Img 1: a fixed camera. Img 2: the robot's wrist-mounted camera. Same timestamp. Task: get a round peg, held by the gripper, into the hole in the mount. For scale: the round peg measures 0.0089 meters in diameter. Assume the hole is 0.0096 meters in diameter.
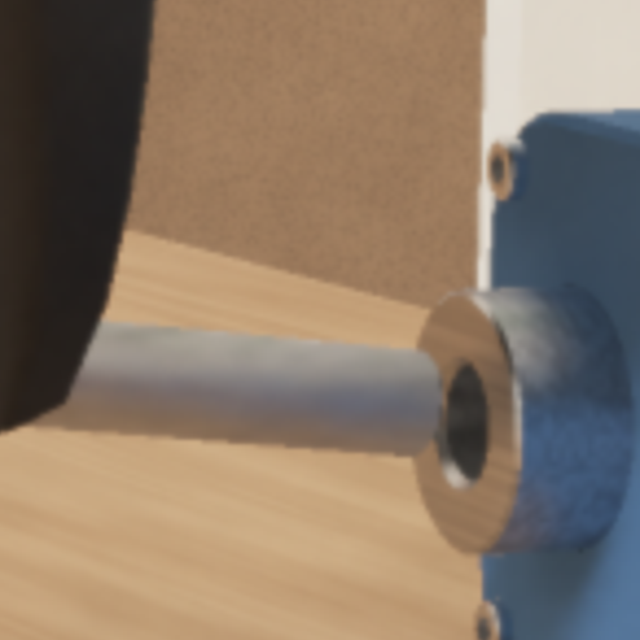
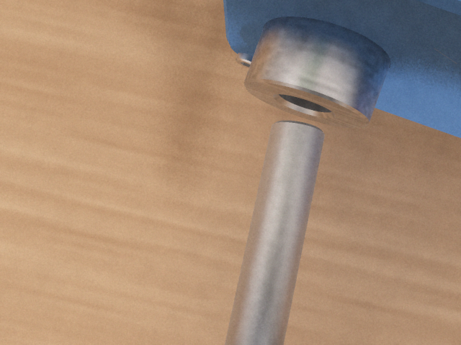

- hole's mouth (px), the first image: [461, 423]
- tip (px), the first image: [417, 403]
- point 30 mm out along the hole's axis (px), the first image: [119, 439]
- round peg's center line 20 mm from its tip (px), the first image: [205, 385]
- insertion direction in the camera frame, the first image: [0.91, -0.06, 0.42]
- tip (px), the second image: [298, 128]
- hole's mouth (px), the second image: [303, 106]
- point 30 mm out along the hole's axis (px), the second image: [244, 271]
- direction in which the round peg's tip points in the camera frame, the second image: [0.22, -0.97, 0.12]
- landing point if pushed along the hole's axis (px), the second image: [306, 105]
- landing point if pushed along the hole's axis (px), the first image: [462, 401]

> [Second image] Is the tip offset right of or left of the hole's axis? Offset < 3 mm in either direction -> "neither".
neither

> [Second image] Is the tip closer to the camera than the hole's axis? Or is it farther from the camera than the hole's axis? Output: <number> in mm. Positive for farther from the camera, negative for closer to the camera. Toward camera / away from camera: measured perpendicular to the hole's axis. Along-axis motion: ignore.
-1.8

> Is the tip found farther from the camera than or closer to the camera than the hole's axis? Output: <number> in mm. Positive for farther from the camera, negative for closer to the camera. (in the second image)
-1.8

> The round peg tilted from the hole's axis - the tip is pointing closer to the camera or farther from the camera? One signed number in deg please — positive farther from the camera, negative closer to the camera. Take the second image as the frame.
+7.1
